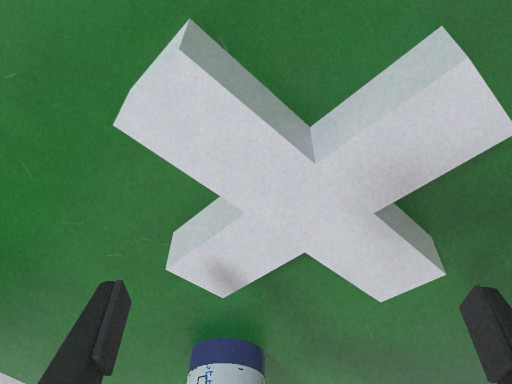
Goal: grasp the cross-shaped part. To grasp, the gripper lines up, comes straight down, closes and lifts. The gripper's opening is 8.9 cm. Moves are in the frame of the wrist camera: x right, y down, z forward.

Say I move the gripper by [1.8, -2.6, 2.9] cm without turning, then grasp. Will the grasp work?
Yes.

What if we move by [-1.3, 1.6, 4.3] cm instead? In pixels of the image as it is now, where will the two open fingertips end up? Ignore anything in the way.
[130, 303] and [368, 307]

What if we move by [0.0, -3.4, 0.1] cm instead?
[128, 163] and [464, 167]
